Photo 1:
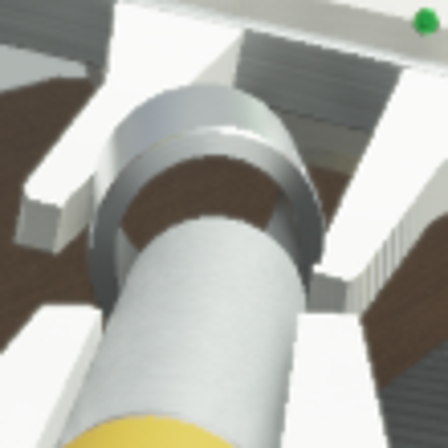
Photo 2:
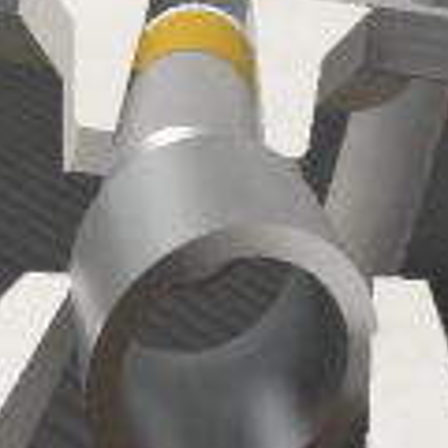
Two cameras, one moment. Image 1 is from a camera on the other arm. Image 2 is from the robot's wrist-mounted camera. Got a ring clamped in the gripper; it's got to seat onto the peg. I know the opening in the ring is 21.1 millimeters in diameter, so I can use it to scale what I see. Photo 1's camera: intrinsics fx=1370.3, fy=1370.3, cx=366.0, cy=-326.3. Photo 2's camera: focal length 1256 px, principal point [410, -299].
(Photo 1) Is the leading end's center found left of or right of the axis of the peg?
Left

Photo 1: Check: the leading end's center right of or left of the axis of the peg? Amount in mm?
Left, 2.3 mm

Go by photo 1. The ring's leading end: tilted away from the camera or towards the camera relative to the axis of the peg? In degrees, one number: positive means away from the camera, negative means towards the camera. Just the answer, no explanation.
-6

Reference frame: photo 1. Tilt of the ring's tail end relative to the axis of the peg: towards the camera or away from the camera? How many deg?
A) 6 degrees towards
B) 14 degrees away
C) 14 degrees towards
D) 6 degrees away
D

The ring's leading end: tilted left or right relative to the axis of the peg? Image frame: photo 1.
Right
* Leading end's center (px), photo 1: [208, 249]
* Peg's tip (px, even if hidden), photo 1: [215, 304]
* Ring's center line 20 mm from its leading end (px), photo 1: [198, 193]
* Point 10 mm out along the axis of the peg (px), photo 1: [226, 263]
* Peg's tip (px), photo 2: [180, 213]
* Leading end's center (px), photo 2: [199, 256]
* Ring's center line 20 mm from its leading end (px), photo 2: [234, 360]
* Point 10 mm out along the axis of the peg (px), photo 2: [177, 247]
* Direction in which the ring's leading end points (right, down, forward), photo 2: [-0.32, -0.06, 0.94]
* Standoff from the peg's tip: 12.7 mm
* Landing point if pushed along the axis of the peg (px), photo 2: [201, 212]
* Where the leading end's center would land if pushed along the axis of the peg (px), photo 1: [193, 299]

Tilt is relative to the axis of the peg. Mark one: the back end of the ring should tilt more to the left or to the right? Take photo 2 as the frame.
left

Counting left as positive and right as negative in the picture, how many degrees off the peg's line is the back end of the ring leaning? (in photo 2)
-11°
